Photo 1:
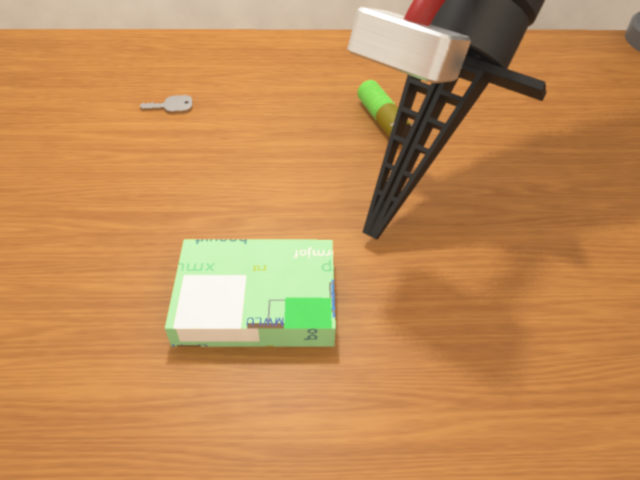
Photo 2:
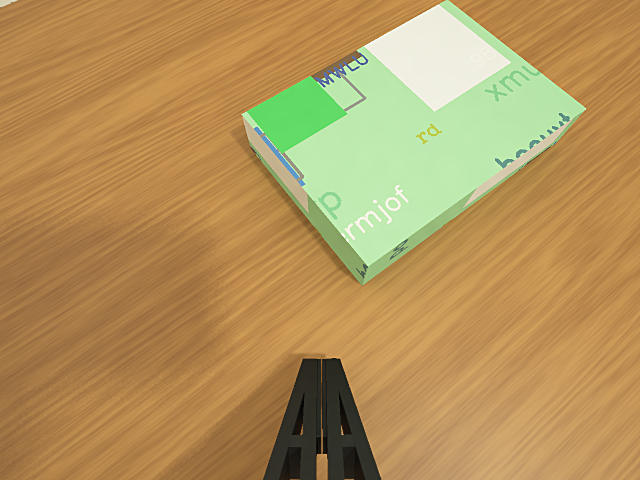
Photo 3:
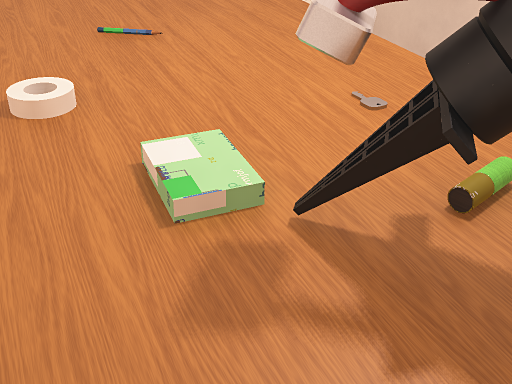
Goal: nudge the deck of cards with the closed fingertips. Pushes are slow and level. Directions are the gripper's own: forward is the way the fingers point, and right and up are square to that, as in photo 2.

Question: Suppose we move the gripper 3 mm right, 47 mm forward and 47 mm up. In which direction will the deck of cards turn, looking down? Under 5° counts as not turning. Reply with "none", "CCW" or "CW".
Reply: CW
